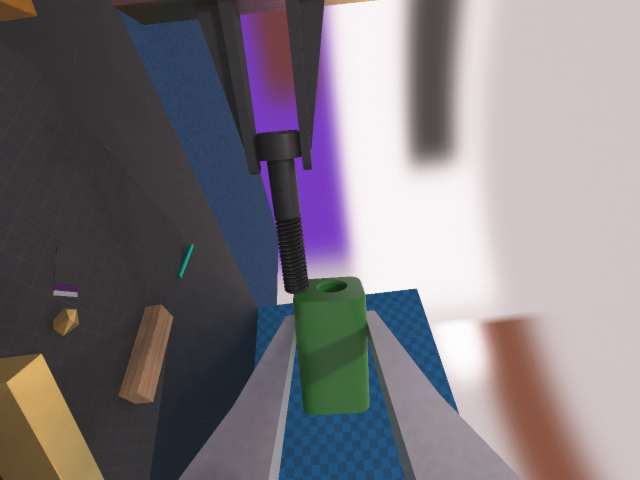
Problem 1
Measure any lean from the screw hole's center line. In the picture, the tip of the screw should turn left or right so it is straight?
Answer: left

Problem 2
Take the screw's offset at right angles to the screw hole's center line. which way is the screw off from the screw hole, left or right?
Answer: left

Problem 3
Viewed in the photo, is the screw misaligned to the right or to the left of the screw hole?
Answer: Left

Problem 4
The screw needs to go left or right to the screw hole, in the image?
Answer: Right

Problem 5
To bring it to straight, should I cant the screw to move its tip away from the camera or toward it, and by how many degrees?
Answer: Tip toward the camera, 4°

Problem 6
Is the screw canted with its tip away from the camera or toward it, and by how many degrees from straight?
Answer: Tip away from the camera, 4°
